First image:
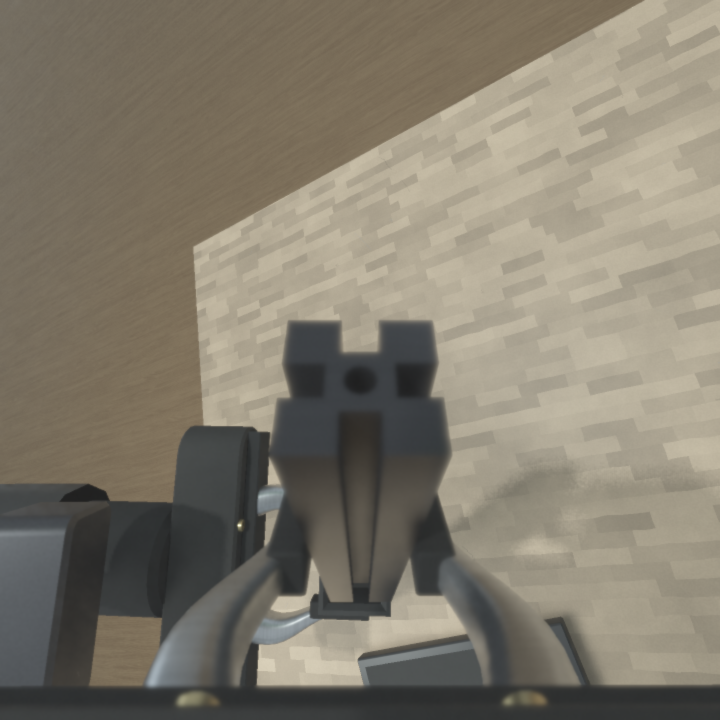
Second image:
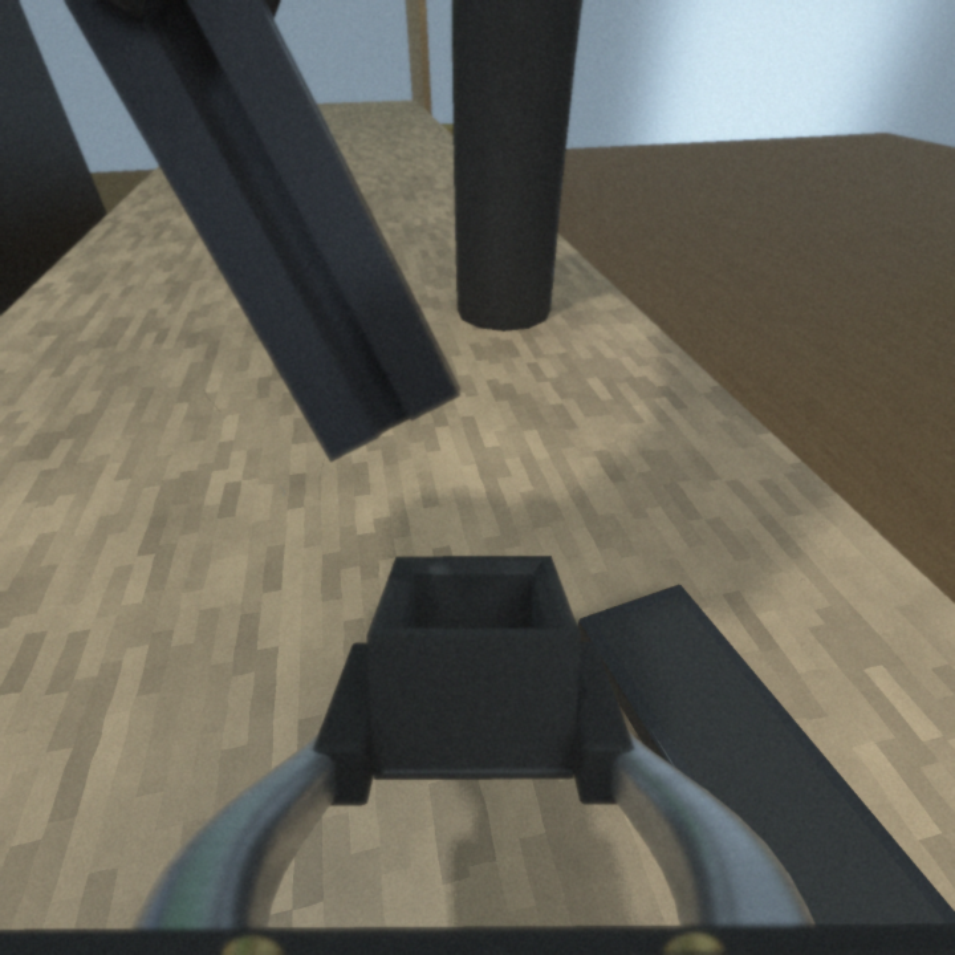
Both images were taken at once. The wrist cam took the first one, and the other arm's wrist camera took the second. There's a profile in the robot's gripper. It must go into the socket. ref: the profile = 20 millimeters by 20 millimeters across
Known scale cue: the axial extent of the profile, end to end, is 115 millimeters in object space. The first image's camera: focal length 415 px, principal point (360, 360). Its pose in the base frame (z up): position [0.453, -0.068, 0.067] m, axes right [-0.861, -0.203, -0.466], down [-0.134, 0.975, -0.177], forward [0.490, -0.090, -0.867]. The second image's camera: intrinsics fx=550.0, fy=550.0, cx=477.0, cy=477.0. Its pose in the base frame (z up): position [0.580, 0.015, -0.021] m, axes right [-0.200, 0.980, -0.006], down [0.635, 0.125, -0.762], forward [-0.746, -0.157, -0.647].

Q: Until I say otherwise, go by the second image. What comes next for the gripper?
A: Tilt the profile's rear end 27° to the right and 2° nearer to the camera, pivoting on its tip. Move the profile 10.8 mm to the right and 3.2 mm nearer to the camera. Then slide it straight in.
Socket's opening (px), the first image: (355, 576)
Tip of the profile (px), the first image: (360, 568)
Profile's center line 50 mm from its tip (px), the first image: (360, 527)
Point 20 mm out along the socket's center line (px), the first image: (353, 595)
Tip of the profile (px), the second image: (402, 420)
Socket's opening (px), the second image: (473, 589)
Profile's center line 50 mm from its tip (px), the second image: (225, 91)
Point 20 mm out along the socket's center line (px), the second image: (473, 468)
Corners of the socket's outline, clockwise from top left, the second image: (414, 563), (533, 563), (548, 621), (398, 621)
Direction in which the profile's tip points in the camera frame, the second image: [0.45, 0.87, 0.21]
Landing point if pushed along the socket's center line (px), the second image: (407, 583)
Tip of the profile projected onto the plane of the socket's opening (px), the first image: (361, 547)
